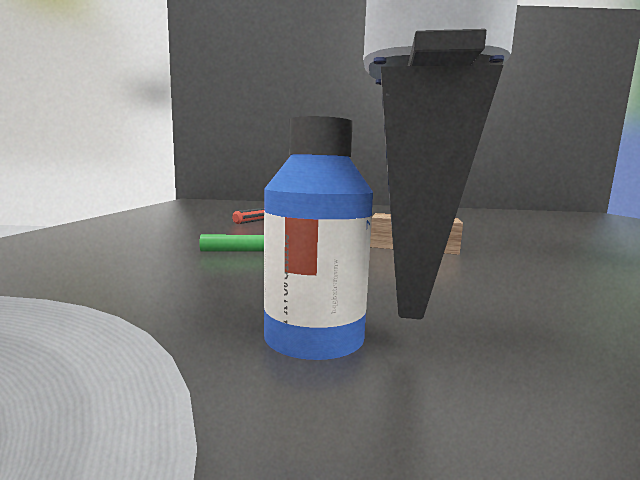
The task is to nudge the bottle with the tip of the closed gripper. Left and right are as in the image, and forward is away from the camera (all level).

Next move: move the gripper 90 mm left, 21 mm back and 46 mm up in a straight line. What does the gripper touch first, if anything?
The bottle
